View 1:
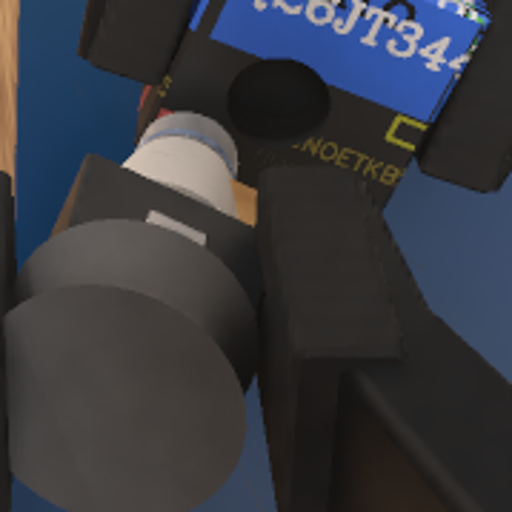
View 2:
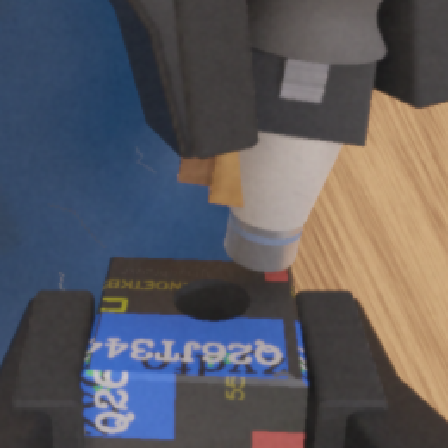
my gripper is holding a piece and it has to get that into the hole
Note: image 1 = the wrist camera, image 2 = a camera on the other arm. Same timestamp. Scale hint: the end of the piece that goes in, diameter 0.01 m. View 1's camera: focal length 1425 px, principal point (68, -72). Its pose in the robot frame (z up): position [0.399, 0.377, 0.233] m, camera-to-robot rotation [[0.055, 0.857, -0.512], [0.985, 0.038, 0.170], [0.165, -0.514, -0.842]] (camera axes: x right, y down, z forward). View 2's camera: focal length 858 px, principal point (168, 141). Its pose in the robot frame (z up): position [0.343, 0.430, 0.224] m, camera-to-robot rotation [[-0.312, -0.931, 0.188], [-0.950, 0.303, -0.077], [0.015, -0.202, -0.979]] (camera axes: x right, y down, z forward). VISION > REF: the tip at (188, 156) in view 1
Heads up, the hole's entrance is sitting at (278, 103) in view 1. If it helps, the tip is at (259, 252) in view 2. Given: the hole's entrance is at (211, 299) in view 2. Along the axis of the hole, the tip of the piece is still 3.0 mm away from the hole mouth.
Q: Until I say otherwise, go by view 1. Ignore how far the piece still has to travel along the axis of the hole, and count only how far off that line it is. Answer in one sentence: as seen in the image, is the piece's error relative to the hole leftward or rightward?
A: Its error is leftward.
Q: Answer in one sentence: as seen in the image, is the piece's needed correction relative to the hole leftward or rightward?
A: Its needed correction is rightward.
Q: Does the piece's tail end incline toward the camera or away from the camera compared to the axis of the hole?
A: Toward
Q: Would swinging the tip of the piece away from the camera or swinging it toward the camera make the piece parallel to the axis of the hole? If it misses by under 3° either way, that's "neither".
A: Toward
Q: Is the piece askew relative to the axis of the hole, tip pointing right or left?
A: Right
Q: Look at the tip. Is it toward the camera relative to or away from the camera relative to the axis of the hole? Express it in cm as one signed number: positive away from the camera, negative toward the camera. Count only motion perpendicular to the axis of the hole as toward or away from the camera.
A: 0.5
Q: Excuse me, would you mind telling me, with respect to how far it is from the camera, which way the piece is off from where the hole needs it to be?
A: Too far from the camera
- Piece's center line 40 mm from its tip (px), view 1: (111, 395)
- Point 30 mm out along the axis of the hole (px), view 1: (286, 284)
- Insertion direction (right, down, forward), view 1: [0.11, -0.37, 0.92]
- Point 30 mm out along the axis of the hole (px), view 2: (217, 84)
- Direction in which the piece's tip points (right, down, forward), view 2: [-0.13, 0.90, 0.42]
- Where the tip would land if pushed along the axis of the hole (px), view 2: (258, 271)
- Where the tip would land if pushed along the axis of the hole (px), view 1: (189, 140)
